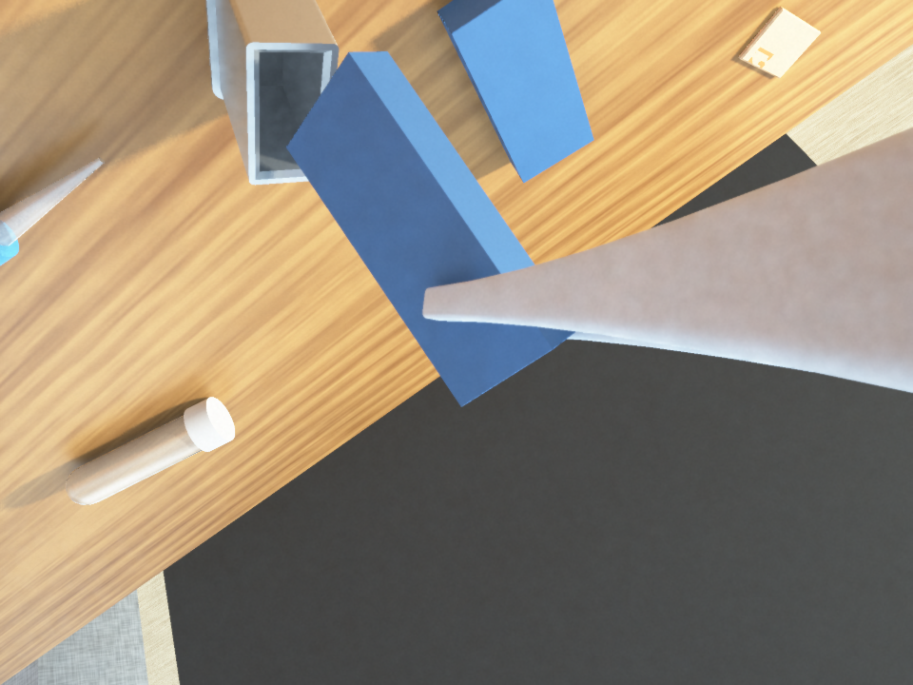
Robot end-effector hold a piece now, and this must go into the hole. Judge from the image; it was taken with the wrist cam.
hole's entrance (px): [291, 119]
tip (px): [334, 100]
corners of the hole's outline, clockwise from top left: [260, 55], [325, 56], [316, 171], [261, 175]
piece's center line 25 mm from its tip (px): [397, 193]
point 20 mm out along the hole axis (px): [313, 177]
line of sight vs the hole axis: 38°
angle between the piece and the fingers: 69°
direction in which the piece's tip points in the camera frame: [-0.56, -0.83, 0.05]
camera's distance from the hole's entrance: 16.1 cm
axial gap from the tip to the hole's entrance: 5.5 mm

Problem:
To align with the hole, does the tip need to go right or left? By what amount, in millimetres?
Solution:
left, 10.6 mm

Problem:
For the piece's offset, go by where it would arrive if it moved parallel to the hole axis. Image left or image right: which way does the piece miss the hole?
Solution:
Image right

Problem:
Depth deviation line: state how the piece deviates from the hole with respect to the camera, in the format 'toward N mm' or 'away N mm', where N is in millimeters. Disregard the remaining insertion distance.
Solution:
toward 4.7 mm

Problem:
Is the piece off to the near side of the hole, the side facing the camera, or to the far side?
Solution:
near

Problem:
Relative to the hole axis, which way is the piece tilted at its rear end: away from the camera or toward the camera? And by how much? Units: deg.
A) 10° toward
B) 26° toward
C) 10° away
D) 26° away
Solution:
D

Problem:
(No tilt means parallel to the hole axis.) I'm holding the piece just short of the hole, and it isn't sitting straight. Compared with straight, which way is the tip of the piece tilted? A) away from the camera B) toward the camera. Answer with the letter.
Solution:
B

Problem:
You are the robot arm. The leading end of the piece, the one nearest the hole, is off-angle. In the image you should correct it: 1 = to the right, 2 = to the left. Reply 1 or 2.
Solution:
1

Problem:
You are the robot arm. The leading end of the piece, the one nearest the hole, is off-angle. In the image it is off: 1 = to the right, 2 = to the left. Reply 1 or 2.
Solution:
2

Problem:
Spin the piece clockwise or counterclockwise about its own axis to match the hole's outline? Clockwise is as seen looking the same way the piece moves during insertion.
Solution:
counterclockwise

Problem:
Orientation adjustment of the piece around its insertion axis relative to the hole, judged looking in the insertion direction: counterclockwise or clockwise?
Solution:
counterclockwise
